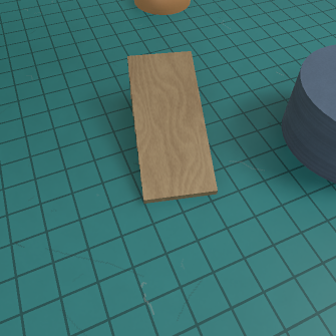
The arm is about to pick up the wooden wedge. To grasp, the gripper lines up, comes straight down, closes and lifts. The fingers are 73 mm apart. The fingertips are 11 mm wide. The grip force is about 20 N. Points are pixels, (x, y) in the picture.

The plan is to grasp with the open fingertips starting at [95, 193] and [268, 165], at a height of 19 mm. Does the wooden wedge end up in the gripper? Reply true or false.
false
